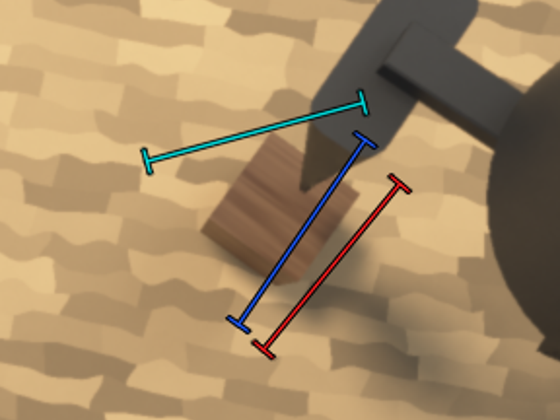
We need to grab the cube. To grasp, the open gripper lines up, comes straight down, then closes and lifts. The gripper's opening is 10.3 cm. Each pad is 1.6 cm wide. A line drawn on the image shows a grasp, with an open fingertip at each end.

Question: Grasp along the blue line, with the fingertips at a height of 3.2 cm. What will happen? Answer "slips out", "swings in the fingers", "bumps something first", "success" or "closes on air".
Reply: success
